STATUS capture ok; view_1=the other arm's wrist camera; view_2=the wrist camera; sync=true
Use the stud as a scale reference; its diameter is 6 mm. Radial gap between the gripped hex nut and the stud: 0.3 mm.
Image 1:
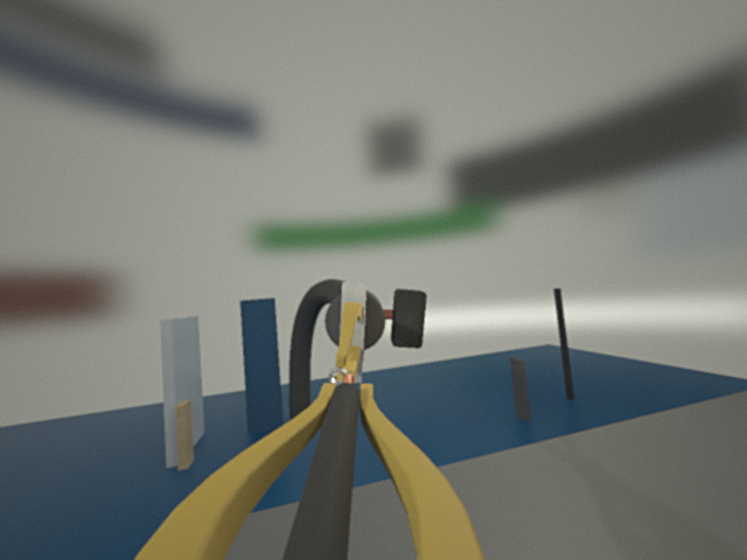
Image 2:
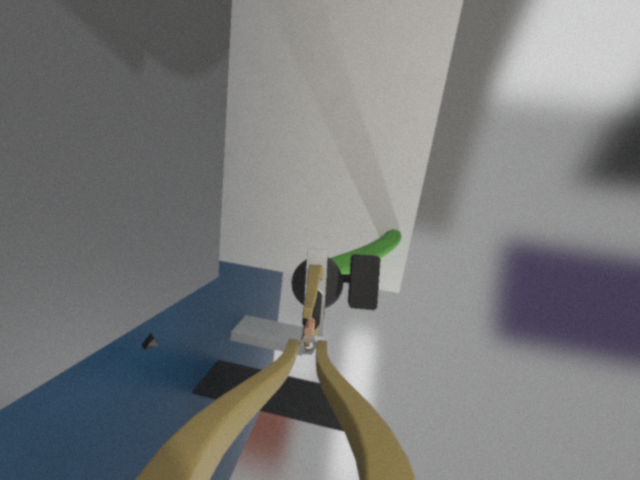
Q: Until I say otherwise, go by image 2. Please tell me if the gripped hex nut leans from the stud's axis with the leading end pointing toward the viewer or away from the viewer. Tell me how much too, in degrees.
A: Hard to tell from this view: somewhere between 19° toward and 10° away. I'd look again from closer, or from another side.
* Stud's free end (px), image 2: [308, 332]
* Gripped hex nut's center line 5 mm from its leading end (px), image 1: [338, 375]
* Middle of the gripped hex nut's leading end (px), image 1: [337, 378]
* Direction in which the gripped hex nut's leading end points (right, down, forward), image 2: [0.08, 0.02, 1.00]
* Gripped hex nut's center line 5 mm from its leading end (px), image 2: [307, 346]
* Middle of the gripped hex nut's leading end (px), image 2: [308, 343]

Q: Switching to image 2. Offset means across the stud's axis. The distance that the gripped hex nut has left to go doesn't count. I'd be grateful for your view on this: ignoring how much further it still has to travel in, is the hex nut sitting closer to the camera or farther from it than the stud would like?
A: farther

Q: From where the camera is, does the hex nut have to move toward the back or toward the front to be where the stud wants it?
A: front

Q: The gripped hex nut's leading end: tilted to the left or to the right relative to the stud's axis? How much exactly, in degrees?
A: Hard to tell from this view: probably between 7° left and 22° right. I'd look again from closer, or from another side.
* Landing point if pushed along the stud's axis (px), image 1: [337, 378]
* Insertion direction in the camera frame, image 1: [0.02, 0.02, -1.00]
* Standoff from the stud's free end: 0.4 mm
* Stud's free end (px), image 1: [349, 379]
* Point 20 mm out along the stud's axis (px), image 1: [351, 367]
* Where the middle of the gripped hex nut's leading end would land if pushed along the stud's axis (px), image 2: [308, 342]
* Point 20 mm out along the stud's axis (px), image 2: [305, 345]
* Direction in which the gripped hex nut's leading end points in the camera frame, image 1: [0.02, -0.02, -1.00]
